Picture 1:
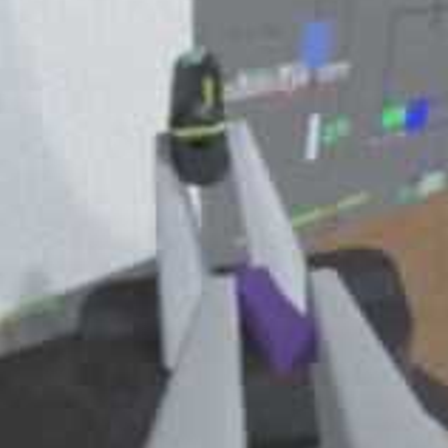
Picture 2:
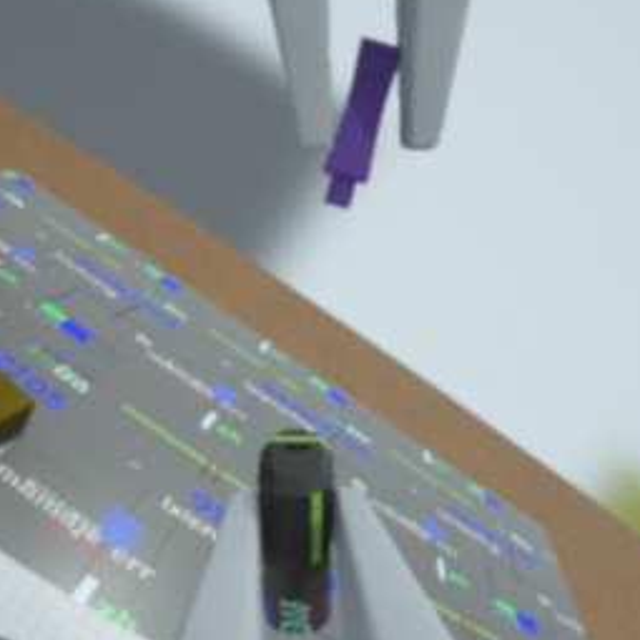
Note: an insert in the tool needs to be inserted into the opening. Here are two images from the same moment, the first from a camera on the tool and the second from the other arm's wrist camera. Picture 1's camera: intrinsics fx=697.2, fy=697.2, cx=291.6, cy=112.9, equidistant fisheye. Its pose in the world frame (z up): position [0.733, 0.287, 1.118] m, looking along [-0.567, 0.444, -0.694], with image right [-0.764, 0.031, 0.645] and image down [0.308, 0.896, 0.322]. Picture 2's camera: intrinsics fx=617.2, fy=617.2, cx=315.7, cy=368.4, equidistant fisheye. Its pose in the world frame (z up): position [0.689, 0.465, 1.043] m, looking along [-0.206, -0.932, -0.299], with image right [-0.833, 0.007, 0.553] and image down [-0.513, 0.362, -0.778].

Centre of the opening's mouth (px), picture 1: (198, 144)
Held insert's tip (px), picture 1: (238, 273)
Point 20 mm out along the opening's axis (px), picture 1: (199, 191)
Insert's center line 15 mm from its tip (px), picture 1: (266, 310)
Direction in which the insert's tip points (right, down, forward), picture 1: [-0.37, -0.20, 0.91]
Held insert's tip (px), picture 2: (336, 206)
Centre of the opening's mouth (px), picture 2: (297, 447)
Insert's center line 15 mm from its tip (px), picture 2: (361, 119)
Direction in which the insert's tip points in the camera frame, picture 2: [-0.27, 0.95, 0.14]
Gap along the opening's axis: 45 mm
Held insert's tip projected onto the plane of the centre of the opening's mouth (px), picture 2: (331, 454)
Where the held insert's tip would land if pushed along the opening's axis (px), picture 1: (227, 152)
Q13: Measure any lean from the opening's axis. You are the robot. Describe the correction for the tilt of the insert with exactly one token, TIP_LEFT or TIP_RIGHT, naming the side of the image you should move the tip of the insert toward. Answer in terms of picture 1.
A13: TIP_RIGHT
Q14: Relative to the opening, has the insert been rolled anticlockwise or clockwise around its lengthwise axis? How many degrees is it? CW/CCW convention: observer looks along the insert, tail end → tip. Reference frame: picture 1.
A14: Can't tell exactly from this view: probably between 30° clockwise and 11° anticlockwise. A closer look or another angle would help.
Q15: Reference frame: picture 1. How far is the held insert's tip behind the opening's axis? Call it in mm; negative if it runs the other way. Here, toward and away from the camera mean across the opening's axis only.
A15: 2
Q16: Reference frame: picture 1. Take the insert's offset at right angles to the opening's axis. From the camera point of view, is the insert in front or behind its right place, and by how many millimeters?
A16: Behind, 2 mm
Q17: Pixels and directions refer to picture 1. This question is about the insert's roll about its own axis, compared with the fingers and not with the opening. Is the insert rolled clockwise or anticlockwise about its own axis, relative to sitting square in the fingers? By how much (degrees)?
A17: Hard to tell from this view: probably between 3° clockwise and 38° anticlockwise. A closer look or another angle would help.
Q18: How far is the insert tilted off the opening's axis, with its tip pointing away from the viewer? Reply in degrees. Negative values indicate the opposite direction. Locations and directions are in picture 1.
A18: 13
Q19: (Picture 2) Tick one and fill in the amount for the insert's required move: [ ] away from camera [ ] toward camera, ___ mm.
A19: Away from camera, 3 mm
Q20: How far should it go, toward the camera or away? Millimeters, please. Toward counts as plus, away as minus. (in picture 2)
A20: -3 mm
